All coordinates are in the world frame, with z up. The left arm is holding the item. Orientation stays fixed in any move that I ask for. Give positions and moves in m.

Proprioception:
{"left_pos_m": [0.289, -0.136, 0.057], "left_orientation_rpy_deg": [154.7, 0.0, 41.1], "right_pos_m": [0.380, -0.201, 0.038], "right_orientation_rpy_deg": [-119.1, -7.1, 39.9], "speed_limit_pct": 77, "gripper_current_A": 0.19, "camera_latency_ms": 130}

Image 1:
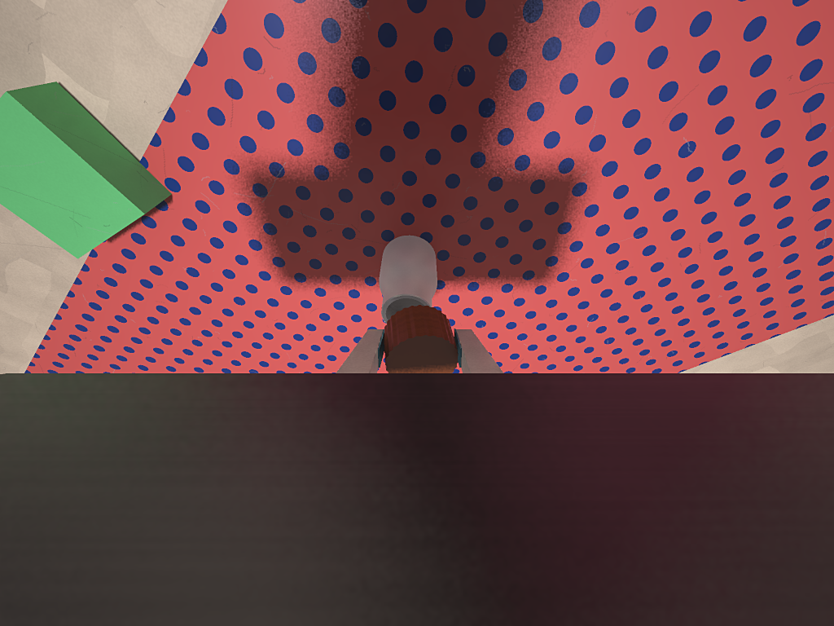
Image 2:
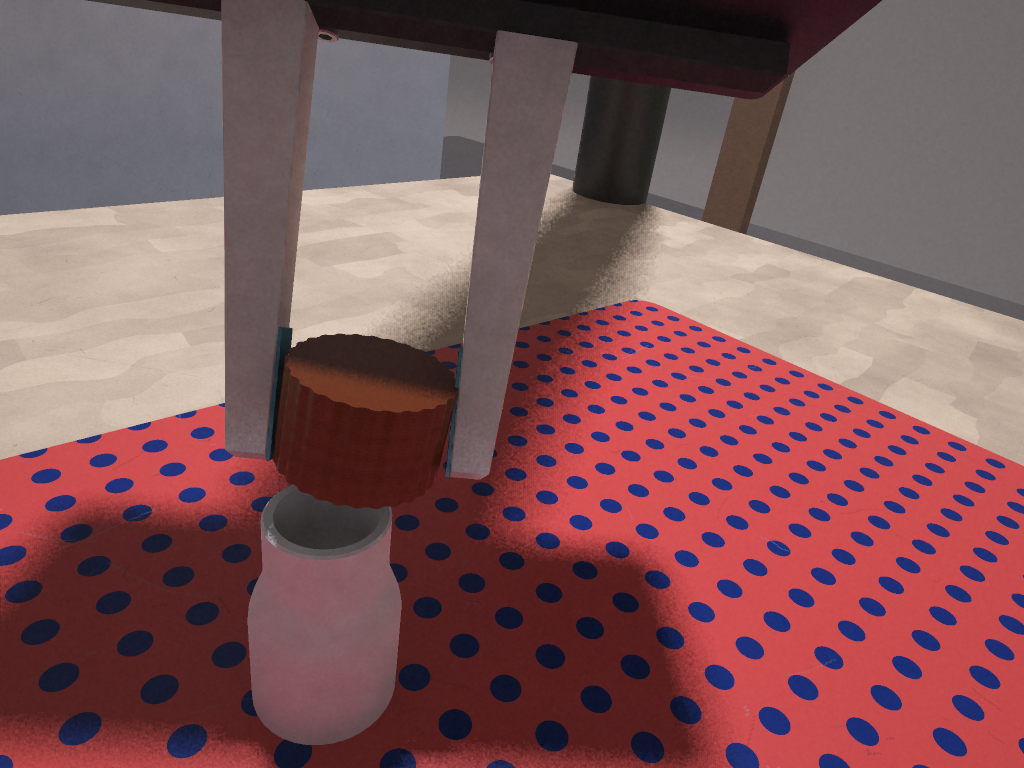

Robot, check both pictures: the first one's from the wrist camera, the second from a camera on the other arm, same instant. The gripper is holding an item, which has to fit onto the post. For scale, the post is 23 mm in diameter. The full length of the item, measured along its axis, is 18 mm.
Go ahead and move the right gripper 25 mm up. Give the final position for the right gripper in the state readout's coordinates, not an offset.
[0.380, -0.201, 0.063]
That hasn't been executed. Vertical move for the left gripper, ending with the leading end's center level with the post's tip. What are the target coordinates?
[0.289, -0.136, 0.045]
